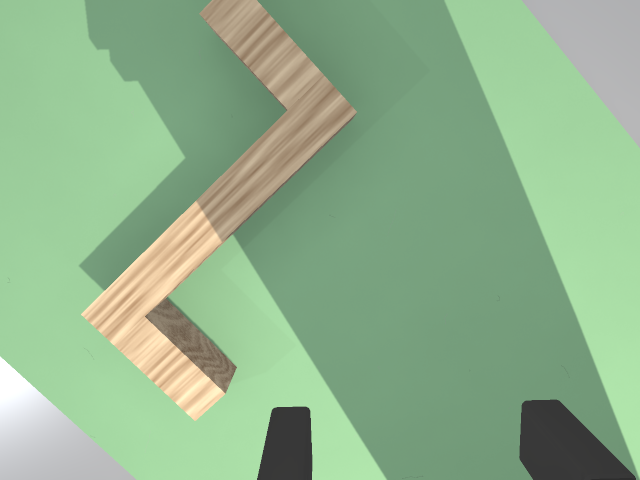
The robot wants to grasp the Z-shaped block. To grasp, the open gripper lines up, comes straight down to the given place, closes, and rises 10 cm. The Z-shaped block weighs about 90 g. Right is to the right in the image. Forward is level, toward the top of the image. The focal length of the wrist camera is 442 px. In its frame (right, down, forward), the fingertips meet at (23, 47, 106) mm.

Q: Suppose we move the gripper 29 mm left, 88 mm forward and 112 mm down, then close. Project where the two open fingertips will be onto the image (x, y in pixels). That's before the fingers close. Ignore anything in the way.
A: (255, 114) and (363, 110)

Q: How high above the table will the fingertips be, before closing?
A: 12 mm

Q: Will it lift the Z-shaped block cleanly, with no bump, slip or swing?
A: Yes
